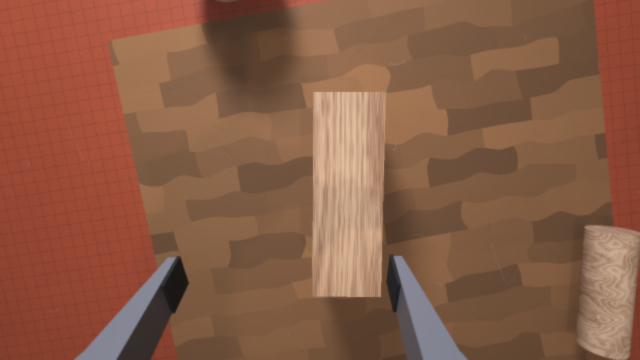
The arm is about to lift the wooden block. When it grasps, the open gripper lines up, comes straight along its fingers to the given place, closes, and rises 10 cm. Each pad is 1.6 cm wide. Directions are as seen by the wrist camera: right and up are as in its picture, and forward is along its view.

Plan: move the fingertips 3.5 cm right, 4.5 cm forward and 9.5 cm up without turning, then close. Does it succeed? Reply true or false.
false

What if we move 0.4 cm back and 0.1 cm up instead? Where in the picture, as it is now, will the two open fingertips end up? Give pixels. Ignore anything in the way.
(181, 269) and (389, 267)

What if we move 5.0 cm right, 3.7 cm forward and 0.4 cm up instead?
(304, 243) and (463, 241)
